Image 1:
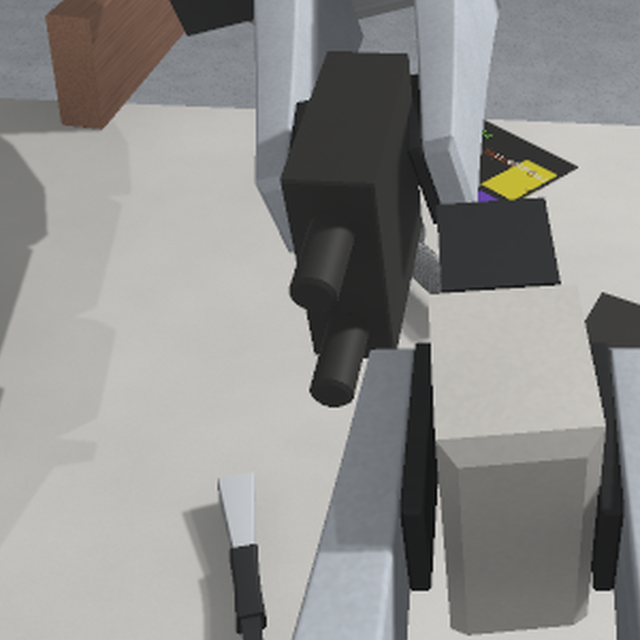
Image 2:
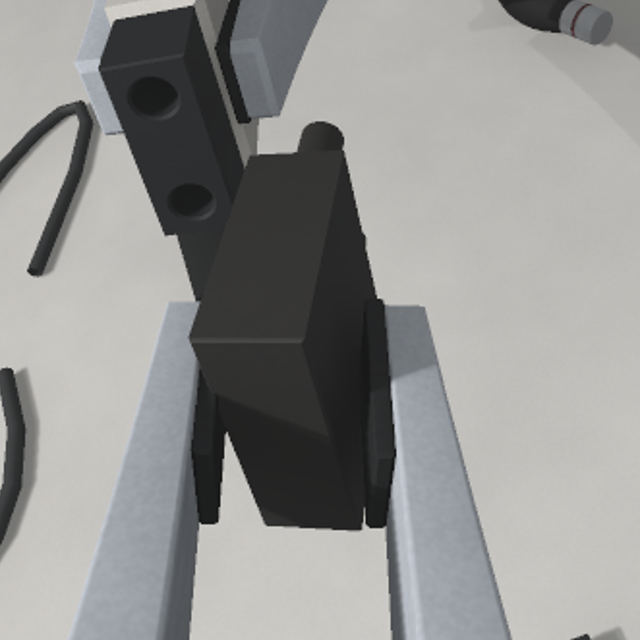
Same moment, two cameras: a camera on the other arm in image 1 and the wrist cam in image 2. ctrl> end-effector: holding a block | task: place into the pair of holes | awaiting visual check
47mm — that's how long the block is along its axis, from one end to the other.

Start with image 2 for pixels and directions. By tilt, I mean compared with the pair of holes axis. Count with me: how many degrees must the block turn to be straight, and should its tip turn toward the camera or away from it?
2.5 degrees, away from the camera.
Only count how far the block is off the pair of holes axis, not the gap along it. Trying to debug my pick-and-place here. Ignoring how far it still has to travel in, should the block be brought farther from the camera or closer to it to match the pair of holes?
Closer
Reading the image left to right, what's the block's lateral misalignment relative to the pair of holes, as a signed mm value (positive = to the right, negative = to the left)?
+25.9 mm
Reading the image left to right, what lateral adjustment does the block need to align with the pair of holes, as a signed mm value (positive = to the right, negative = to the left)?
-25.9 mm
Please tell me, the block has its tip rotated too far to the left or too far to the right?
Too far to the right.
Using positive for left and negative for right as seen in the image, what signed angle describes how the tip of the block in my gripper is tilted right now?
-9.4°
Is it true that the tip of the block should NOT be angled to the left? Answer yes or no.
no
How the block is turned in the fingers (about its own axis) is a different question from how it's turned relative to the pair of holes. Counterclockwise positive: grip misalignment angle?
+12.6°
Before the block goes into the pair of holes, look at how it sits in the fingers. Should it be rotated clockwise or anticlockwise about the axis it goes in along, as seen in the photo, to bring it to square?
It should be rotated clockwise.
